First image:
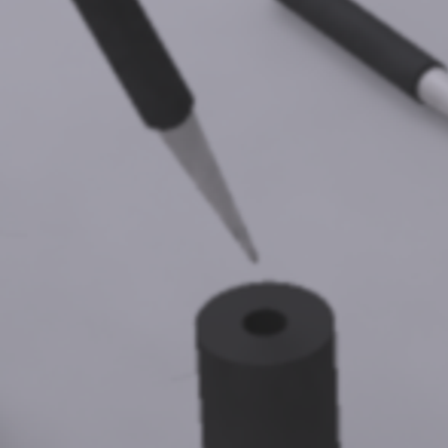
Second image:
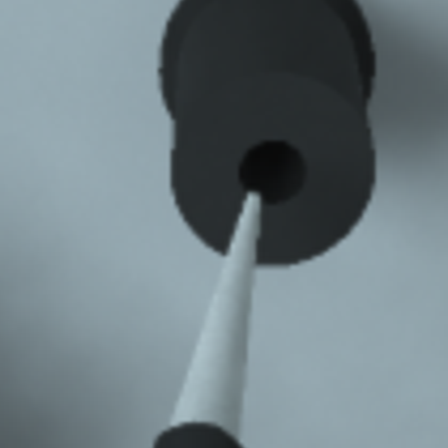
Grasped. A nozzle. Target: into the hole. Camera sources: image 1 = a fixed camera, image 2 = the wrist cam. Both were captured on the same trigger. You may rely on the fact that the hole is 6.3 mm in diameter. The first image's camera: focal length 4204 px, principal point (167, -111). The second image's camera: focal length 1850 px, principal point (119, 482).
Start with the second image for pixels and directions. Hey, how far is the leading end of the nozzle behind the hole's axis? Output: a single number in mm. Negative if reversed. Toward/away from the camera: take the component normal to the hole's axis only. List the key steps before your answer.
The second image: leading end at (253, 198), hole at (272, 172)
The first image: leading end at (255, 260), hole at (264, 322)
Let g be the gap along the axis, d the offset away from the second image's camera, and s the offset to the right in the second image
s ≈ -1.9 mm
In the second image it looks 2.2 mm out along the axis: 0.36 g + 0.93 d + 0.01 s = 2.2
In the first image it looks 8.4 mm out along the axis: 0.81 g - 0.46 d - 0.37 s = 8.4
Solving: g = 8.9 mm, d = -1.1 mm
=> -1.1

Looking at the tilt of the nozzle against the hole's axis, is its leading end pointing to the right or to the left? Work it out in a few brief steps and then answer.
Leading end at (253, 198)
20 mm back along its center line: (219, 362)
If it were straight, that would be at (256, 291)
The difference has a component of 41.5 px to the left
At about 12.34 px/mm, that's 41.5 / 12.34 = 3.4 mm
Its back end leans asin(3.4 / 20) = 10° that way, so its leading end points to the right
=> Right

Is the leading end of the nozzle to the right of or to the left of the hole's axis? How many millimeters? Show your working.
Leading end at (253, 198), hole at (272, 172)
Gap along the axis ≈ 8.9 mm
Pushed straight in, it lands at (252, 163)
Its miss has a component of 19.9 px to the left
Scale that way ≈ 10.74 px/mm
Offset = 19.9 / 10.74 = 1.9 mm
=> 1.9 mm left

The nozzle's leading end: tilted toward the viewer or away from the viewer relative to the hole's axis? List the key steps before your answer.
Leading end at (253, 198)
20 mm back along its center line: (219, 362)
If it were straight, that would be at (256, 291)
The difference has a component of 76.0 px away from the viewer
At about 11.15 px/mm, that's 76.0 / 11.15 = 6.8 mm
Its back end leans asin(6.8 / 20) = 20° that way, so its leading end points toward the viewer
=> Toward
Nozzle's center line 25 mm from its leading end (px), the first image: (183, 135)
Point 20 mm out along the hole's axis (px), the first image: (258, 199)
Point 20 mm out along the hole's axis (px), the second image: (277, 257)
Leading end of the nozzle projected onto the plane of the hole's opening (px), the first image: (258, 314)

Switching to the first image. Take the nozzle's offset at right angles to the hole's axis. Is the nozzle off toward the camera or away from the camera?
away from the camera

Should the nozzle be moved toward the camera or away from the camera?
toward the camera

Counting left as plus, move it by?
-0.8 mm
